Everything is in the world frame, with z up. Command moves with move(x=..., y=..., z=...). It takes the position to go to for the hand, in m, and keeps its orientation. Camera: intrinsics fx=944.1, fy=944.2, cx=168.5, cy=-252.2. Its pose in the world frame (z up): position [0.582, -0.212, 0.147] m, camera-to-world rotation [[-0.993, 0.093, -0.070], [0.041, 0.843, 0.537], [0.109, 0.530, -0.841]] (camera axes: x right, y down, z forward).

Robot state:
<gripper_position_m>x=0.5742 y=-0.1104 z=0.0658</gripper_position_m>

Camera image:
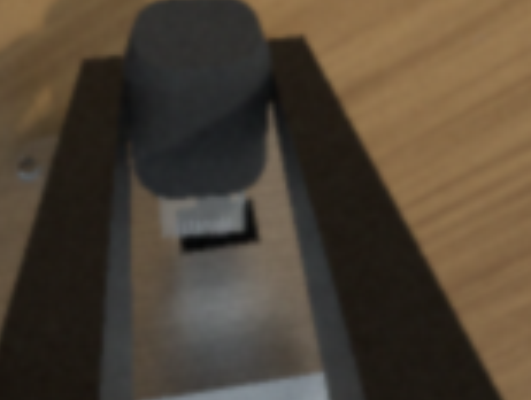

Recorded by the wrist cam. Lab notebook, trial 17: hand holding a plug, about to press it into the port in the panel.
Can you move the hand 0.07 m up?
move(x=0.5742, y=-0.1104, z=0.1358)
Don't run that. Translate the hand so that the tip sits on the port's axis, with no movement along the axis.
move(x=0.5718, y=-0.1105, z=0.0636)
